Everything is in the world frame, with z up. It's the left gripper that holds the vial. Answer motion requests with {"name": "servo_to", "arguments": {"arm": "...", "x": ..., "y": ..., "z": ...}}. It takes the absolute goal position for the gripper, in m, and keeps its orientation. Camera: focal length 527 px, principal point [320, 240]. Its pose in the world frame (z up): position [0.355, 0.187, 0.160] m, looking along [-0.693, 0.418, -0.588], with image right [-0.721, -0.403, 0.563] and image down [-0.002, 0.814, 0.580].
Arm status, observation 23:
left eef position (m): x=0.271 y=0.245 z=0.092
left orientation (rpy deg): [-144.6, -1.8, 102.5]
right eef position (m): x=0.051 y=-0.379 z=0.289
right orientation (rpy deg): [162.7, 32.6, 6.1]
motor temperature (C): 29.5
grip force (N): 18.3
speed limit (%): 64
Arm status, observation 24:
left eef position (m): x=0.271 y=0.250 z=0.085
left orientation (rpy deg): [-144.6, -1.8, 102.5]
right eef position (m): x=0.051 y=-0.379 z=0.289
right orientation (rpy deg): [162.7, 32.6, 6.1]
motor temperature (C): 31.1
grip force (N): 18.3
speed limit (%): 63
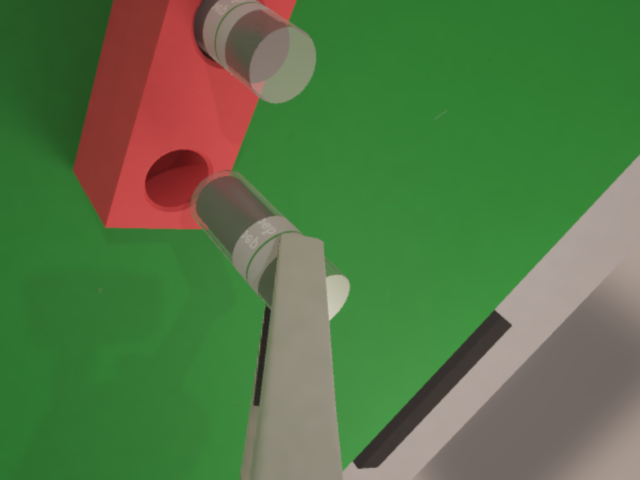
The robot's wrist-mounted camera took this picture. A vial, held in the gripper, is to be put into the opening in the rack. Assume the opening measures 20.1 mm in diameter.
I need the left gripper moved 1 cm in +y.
{"name": "servo_to", "arguments": {"arm": "left", "x": 0.271, "y": 0.260, "z": 0.085}}
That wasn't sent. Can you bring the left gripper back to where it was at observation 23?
{"name": "servo_to", "arguments": {"arm": "left", "x": 0.271, "y": 0.245, "z": 0.092}}
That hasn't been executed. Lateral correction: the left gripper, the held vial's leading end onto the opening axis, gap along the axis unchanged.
{"name": "servo_to", "arguments": {"arm": "left", "x": 0.274, "y": 0.255, "z": 0.085}}
